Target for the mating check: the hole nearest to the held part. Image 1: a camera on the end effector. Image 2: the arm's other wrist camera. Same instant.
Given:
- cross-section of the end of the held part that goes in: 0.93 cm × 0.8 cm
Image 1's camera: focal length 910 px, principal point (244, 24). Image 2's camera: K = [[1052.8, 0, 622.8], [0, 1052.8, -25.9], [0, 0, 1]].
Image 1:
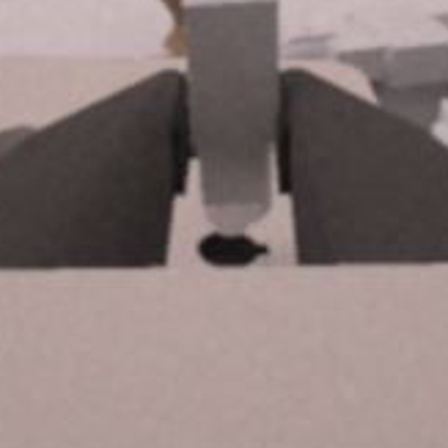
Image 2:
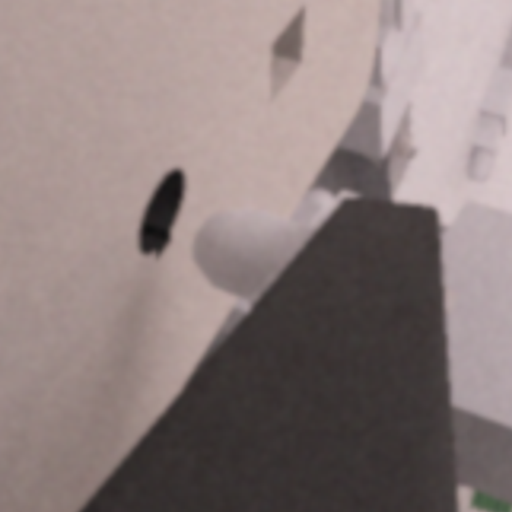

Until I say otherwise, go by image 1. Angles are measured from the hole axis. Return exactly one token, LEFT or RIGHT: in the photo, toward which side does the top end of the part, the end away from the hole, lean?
LEFT

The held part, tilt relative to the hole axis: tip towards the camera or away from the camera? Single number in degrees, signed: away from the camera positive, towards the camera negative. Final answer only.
9

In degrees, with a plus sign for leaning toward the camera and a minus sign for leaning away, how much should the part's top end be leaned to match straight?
-9°

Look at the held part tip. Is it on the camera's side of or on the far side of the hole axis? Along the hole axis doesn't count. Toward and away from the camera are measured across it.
Camera's side

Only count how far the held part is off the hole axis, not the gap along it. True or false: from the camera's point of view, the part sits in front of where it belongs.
True
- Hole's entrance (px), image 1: (228, 249)
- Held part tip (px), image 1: (231, 222)
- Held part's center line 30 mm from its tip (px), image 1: (226, 32)
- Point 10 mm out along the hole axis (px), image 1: (232, 187)
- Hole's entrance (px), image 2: (162, 211)
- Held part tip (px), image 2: (208, 238)
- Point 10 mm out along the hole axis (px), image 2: (259, 238)
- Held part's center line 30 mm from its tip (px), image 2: (492, 339)
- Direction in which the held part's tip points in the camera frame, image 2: [-0.94, -0.25, 0.21]
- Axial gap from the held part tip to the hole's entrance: 5.6 mm
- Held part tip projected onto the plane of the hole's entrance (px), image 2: (153, 222)
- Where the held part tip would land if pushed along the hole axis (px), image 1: (229, 256)
